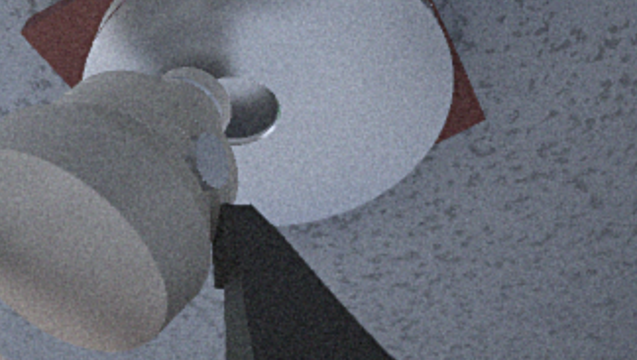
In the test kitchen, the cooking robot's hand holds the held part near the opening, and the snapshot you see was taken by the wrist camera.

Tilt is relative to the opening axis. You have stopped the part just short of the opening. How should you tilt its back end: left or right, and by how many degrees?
Right, 18°
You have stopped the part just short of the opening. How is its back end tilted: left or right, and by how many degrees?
Left, 18°
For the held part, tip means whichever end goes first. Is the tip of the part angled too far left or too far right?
Too far right
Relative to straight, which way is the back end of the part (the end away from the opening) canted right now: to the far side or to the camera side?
Camera side
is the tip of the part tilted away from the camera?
yes
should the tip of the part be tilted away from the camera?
no
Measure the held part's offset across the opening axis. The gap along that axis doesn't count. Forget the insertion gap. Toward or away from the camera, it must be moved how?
Away from the camera
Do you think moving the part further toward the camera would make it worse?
Yes
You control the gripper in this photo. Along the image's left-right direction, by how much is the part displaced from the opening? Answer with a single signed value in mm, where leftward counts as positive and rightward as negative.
+12 mm
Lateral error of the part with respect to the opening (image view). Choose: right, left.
Left
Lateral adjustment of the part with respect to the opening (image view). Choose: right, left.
Right
